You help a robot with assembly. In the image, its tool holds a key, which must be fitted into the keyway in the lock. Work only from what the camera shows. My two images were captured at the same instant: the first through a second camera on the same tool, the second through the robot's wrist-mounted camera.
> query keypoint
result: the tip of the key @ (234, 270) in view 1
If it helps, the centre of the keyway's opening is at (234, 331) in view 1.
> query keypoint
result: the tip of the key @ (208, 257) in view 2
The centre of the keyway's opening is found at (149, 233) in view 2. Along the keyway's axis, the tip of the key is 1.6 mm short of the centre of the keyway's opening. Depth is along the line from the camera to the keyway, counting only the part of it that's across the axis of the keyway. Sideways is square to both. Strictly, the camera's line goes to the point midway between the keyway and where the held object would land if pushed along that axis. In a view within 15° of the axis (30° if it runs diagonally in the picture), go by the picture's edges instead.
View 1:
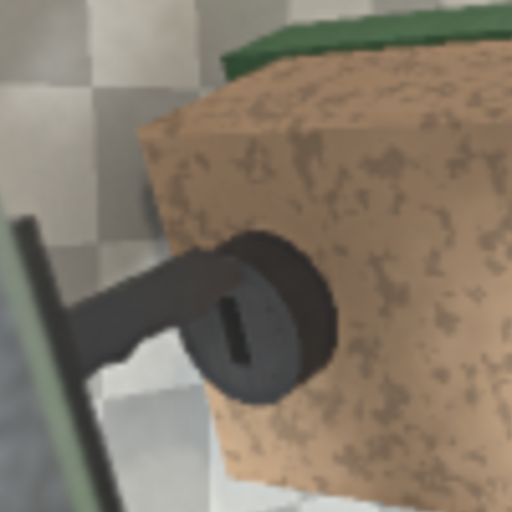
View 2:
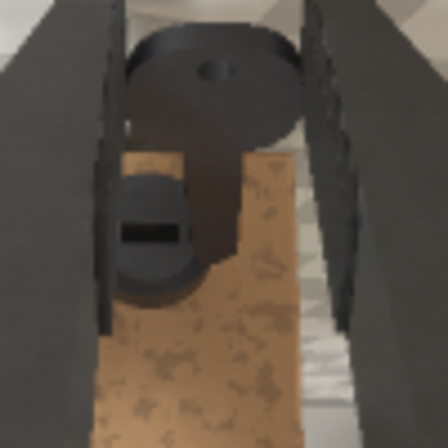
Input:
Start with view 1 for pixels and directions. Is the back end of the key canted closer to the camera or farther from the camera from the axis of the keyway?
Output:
farther

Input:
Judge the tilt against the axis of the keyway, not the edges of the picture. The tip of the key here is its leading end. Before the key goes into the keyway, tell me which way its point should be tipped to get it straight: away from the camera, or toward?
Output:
Away

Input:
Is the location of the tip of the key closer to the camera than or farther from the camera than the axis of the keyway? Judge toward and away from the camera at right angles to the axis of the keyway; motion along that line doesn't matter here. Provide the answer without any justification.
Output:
closer

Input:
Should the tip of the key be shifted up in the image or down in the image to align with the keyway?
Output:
down

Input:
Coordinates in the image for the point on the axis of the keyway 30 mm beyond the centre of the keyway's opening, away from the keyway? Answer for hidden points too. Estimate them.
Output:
(40, 454)

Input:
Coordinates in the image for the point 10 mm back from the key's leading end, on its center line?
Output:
(158, 307)

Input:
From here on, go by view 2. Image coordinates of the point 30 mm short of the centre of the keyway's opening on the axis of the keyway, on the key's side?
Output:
(149, 155)

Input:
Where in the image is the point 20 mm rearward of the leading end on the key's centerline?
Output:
(211, 175)

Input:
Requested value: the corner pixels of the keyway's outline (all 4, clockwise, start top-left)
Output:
(120, 222), (179, 223), (179, 244), (119, 243)

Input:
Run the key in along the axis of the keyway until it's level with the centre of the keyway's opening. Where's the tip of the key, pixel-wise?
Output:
(207, 260)

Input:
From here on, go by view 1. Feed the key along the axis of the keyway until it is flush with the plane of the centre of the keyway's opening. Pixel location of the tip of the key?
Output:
(243, 264)

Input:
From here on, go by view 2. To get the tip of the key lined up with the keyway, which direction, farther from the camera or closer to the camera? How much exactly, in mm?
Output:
3 mm farther

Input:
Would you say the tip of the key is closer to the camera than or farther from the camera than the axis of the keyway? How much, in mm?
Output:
3 mm closer
